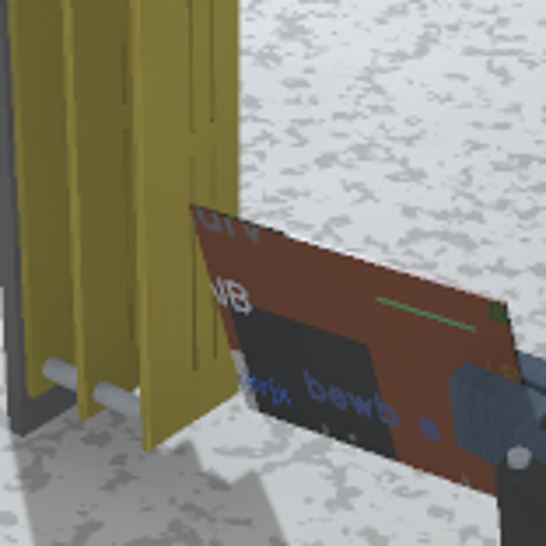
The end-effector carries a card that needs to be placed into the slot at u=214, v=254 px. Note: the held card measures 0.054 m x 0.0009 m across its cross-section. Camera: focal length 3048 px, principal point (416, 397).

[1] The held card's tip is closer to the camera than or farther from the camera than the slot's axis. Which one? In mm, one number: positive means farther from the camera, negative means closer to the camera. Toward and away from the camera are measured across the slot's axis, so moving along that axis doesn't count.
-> -4

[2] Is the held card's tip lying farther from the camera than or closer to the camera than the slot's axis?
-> Closer

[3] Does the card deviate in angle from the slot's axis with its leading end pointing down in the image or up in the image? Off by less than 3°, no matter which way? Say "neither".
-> Down

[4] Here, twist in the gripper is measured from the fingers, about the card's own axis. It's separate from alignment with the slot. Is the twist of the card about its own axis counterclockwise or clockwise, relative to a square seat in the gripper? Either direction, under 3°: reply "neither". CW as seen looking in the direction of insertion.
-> neither

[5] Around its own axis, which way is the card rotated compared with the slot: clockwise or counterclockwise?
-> Counterclockwise

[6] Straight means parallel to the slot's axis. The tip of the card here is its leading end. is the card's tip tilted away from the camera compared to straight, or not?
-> yes
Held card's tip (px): (219, 308)
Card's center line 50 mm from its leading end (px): (393, 366)
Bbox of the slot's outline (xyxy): [211, 147, 216, 357]
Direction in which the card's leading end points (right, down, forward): [-0.75, -0.26, 0.61]
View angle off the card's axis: 49°

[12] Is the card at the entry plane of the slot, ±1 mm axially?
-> No
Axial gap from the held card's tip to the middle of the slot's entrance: 10 mm
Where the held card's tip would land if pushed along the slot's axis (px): (184, 292)
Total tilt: 9°
